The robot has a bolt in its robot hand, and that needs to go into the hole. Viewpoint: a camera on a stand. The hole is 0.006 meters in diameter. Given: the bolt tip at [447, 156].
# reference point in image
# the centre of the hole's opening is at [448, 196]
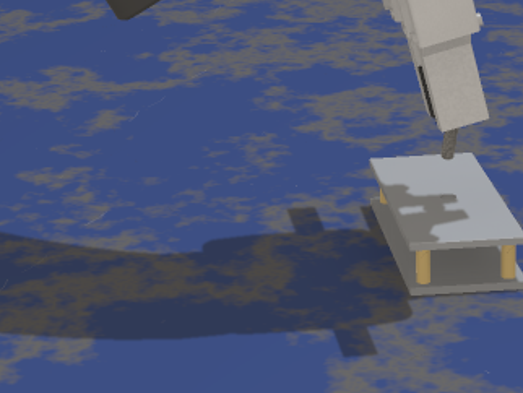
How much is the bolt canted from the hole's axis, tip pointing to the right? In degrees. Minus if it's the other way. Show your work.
Tip at [447, 156]
10 mm back along its center line: [450, 133]
If it were straight, that would be at [446, 130]
The difference has a component of 4.0 px to the right
At about 2.76 px/mm, that's 4.0 / 2.76 = 1.4 mm
Its upper end leans asin(1.4 / 10) = 8° that way, so its tip points to the left
Answer: -8
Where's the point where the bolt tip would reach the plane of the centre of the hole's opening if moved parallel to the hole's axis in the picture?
[448, 197]
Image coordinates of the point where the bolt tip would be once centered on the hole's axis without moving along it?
[447, 155]
